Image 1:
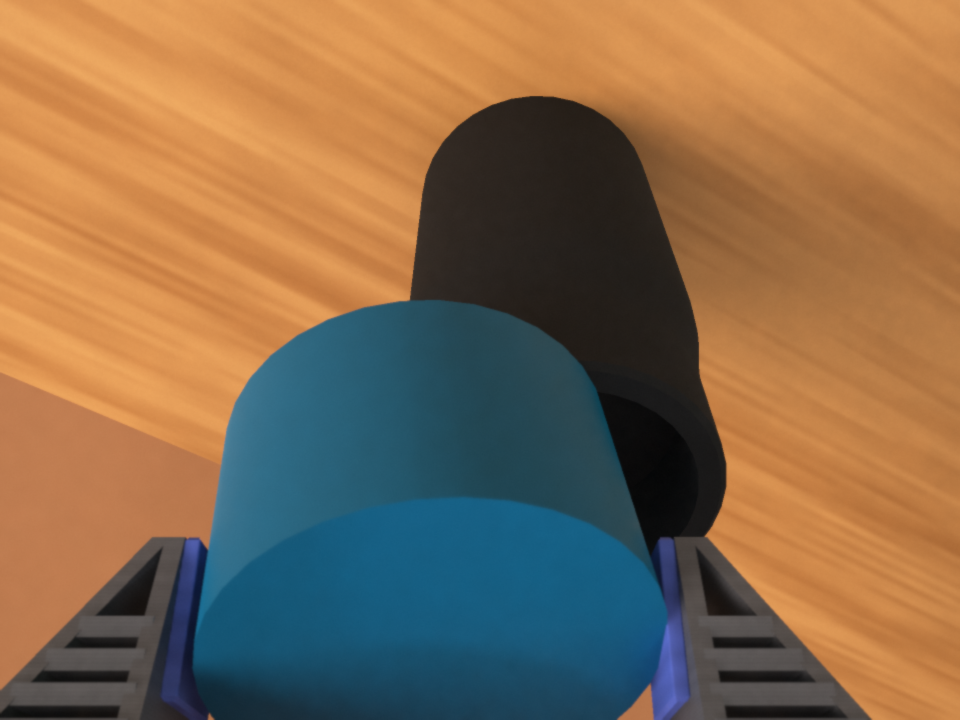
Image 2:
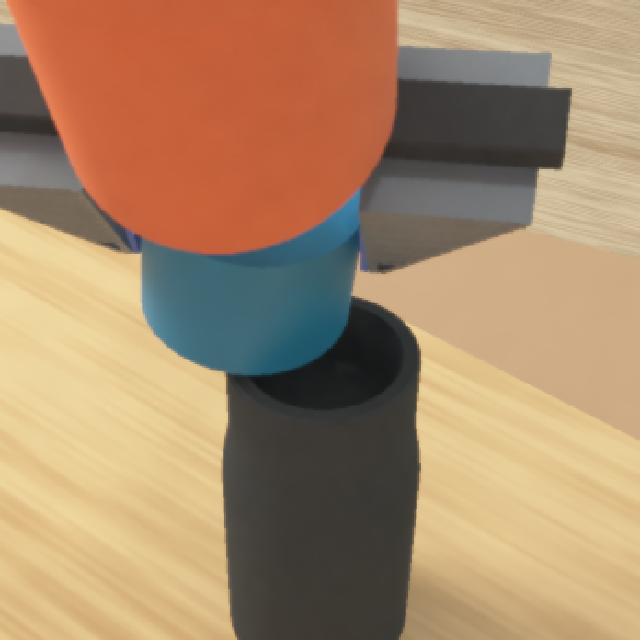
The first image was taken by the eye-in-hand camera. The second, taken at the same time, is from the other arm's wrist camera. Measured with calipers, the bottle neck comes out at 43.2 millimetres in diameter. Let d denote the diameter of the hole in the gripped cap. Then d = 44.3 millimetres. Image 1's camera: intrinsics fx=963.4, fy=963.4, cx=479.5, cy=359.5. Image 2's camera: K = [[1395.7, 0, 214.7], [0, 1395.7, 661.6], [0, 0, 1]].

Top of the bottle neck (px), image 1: (566, 496)
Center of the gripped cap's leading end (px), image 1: (418, 455)
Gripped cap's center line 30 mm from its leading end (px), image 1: (436, 661)
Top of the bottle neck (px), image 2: (322, 353)
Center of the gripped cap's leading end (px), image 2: (245, 299)
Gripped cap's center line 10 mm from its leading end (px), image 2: (248, 264)
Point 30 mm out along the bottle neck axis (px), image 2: (325, 239)
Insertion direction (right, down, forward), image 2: [0.05, 0.59, 0.80]
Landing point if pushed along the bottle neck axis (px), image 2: (245, 314)
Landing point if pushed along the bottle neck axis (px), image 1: (420, 433)
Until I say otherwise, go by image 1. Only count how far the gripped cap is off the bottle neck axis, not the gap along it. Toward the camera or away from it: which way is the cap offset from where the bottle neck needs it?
Toward
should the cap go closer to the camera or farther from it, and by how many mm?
farther from the camera, 11.3 mm
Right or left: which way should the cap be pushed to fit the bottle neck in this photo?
It should be pushed to the right.
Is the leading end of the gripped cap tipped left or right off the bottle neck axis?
Left
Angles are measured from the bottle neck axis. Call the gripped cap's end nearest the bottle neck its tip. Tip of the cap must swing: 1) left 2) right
2
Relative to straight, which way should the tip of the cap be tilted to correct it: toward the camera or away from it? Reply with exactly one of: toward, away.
away
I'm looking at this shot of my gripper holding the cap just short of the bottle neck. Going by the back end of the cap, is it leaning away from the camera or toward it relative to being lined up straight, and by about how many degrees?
Away from the camera, 3°
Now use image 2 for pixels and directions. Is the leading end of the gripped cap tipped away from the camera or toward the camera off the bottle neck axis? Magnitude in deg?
Away, 4 degrees
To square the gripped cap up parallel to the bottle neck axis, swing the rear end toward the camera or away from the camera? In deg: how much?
Away, 4 degrees
